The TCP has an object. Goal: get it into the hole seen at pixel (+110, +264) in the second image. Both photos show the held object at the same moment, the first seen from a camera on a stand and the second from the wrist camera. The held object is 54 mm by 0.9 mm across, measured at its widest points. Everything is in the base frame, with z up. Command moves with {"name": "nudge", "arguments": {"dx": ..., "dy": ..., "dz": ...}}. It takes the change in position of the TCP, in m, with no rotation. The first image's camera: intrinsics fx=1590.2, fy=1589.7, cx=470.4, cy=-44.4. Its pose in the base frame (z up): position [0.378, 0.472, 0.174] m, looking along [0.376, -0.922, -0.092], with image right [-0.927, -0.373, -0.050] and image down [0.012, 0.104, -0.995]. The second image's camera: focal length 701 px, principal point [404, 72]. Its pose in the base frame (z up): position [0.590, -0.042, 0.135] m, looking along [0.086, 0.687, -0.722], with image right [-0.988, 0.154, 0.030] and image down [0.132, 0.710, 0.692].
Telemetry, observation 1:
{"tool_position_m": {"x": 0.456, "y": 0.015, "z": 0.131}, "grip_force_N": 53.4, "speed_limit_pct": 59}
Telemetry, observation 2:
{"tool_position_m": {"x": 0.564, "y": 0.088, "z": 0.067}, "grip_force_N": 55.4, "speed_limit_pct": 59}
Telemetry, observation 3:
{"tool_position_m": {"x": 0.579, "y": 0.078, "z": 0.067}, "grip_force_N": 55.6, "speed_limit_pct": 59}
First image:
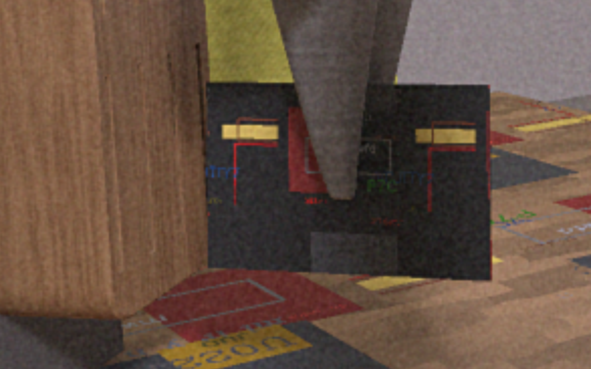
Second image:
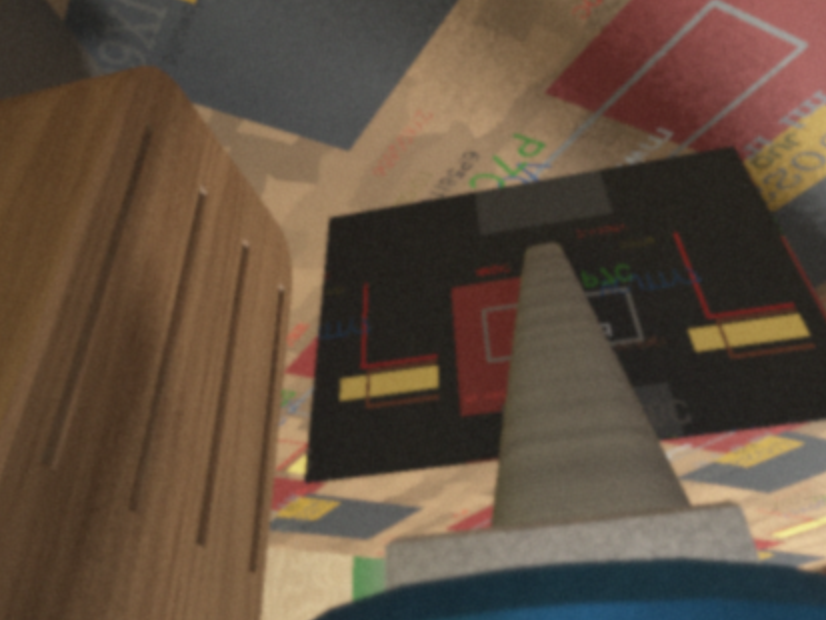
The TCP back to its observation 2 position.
{"name": "nudge", "arguments": {"dx": -0.015, "dy": 0.010, "dz": 0.000}}
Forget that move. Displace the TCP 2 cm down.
{"name": "nudge", "arguments": {"dx": 0.000, "dy": 0.000, "dz": -0.020}}
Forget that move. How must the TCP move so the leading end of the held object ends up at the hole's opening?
{"name": "nudge", "arguments": {"dx": 0.023, "dy": -0.036, "dz": 0.005}}
